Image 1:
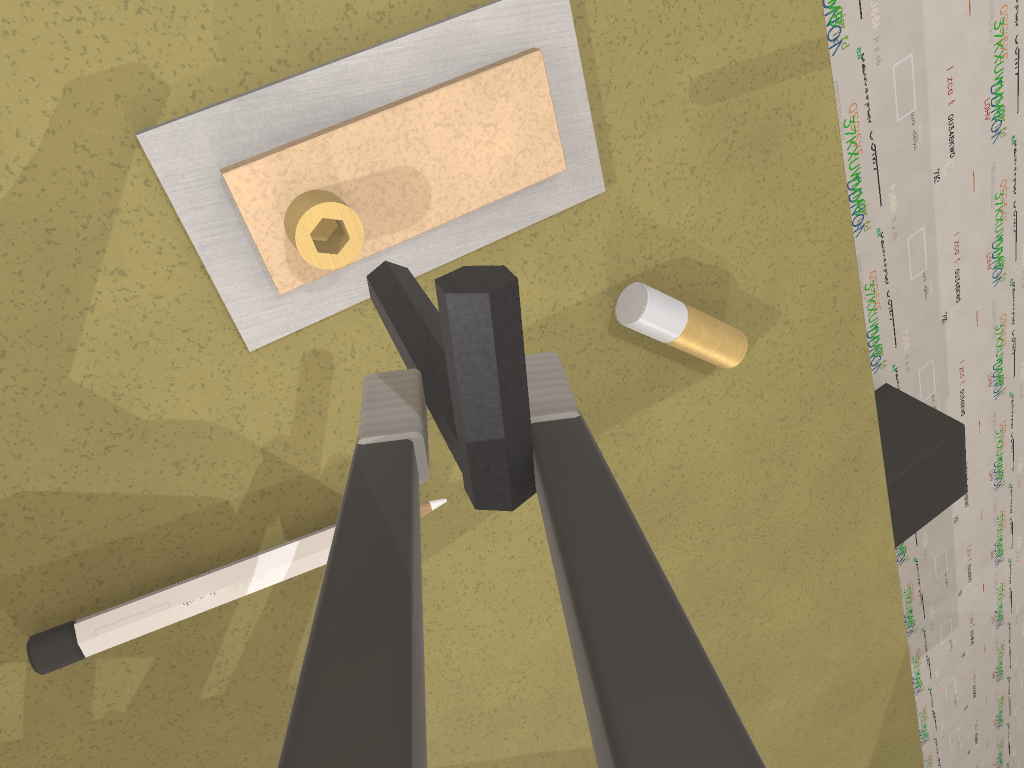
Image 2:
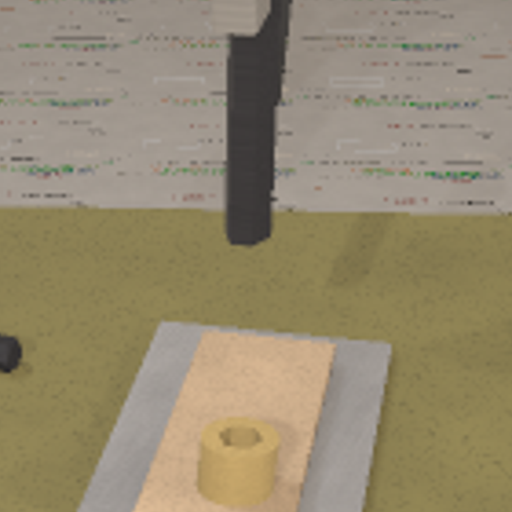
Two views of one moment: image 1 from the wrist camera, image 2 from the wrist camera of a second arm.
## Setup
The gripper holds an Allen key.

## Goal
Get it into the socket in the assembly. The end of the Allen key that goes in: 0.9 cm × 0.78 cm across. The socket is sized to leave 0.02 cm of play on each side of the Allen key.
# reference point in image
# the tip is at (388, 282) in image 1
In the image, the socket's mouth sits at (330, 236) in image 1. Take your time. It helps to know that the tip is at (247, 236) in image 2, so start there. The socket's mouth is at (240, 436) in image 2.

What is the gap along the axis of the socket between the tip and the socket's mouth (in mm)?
41.5 mm

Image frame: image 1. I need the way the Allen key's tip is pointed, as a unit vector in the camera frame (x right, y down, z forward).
[-0.33, -0.43, 0.84]

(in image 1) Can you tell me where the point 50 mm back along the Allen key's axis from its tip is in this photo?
(462, 403)

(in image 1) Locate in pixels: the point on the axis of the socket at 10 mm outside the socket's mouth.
(341, 249)

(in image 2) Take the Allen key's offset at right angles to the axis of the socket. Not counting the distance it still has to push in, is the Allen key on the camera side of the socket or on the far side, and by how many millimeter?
On the far side, 1.7 mm.

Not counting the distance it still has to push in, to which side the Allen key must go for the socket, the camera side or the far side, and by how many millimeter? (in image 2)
To the camera side, 1.7 mm.

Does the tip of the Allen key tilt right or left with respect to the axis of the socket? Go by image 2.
Right

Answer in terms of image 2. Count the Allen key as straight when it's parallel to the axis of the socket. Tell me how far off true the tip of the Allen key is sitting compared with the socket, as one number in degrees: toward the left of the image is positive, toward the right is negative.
-4°

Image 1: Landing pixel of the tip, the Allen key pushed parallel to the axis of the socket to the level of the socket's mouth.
(331, 222)

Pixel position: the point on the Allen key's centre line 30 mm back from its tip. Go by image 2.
(252, 75)

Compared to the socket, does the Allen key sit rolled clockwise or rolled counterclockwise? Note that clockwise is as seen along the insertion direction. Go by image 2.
Clockwise

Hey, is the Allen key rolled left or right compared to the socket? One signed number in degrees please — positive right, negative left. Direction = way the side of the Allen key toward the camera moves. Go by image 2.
-11

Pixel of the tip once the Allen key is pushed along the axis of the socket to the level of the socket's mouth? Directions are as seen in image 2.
(227, 431)

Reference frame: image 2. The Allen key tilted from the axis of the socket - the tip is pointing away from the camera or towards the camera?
Away
